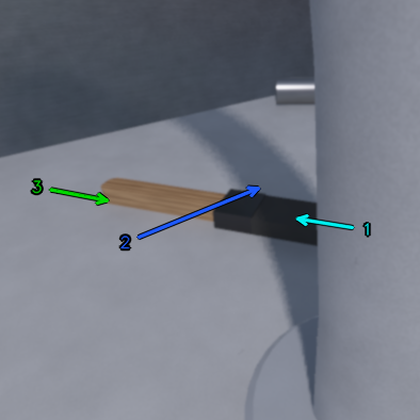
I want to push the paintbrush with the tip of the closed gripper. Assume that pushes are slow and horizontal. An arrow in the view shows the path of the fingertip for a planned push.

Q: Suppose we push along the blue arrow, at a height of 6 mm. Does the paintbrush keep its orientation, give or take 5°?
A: No
